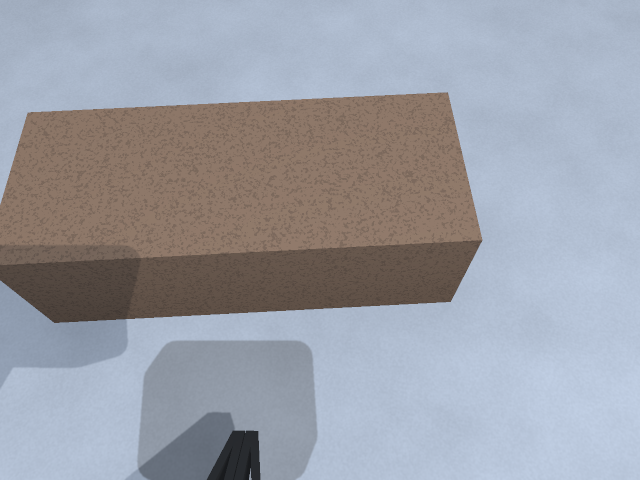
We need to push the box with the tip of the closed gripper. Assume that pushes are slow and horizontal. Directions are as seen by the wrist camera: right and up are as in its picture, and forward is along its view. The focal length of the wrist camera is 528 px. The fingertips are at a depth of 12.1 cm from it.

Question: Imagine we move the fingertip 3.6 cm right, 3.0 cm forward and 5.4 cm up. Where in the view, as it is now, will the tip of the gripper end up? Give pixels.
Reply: [385, 208]

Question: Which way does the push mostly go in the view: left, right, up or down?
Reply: up

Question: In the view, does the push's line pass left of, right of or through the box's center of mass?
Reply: Right of it

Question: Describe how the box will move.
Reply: It slides, and turns counterclockwise by about 20° (seen from above).

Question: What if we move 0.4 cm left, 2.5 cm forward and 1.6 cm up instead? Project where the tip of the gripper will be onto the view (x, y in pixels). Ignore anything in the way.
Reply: [243, 347]

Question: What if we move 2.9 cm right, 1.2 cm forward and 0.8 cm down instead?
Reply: [366, 450]
